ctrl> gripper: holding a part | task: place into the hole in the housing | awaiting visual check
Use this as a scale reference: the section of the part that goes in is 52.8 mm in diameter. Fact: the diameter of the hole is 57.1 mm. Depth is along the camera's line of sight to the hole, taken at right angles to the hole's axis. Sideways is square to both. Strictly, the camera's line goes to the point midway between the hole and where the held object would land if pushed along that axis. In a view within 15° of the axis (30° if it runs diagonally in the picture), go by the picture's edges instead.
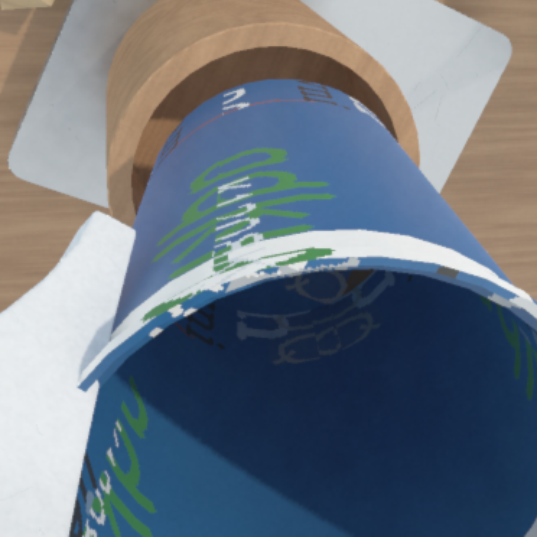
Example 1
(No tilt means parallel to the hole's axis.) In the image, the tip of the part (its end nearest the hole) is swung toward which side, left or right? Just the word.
right
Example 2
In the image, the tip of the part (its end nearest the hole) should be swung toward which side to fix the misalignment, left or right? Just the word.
left
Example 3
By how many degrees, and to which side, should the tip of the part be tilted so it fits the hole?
6.9° to the left
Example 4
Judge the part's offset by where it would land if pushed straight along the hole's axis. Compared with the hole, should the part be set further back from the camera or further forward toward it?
Further forward
